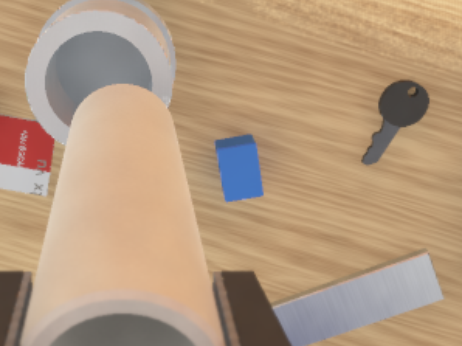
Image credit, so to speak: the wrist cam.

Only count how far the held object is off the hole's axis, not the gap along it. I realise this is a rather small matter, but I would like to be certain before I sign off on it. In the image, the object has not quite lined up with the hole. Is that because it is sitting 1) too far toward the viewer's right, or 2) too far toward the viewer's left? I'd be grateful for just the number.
1
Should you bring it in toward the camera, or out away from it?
In toward the camera
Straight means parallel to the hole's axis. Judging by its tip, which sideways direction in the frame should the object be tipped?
Right
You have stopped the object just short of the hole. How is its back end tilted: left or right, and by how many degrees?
Right, 3°
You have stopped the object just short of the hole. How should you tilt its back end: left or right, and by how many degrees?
Left, 3°
